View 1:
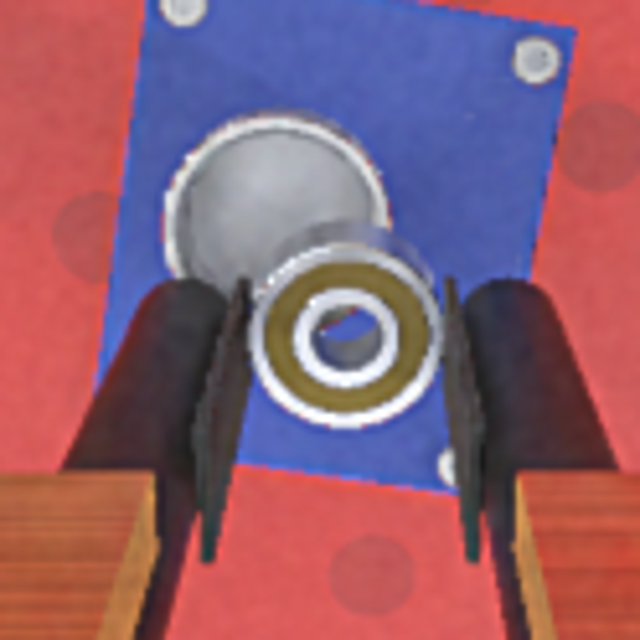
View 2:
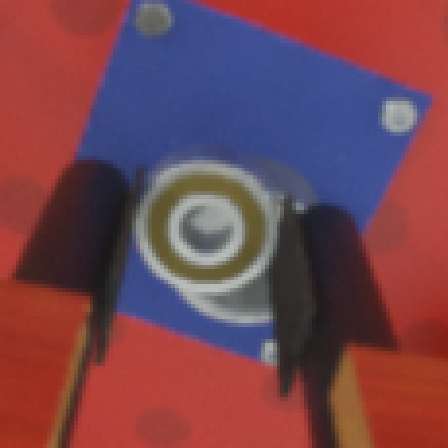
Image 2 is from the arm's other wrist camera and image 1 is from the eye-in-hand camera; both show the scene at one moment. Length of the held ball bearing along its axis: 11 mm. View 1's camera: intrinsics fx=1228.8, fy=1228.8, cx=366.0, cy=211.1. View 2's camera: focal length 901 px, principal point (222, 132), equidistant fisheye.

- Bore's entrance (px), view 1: (277, 230)
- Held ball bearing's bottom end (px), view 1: (344, 307)
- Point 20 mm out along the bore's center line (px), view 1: (271, 262)
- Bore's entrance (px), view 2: (245, 259)
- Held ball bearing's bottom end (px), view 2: (209, 208)
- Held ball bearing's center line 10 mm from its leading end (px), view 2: (206, 228)
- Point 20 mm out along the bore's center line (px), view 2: (240, 319)
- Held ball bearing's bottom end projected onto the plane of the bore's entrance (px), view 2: (210, 203)
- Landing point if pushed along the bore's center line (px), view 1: (344, 304)

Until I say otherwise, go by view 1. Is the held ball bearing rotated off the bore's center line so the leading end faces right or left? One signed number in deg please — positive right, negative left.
0

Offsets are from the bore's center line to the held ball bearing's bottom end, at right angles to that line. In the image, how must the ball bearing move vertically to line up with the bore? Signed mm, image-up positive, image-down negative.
+10.3 mm

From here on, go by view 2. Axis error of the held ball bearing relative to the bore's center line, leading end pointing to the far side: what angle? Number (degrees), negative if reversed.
7
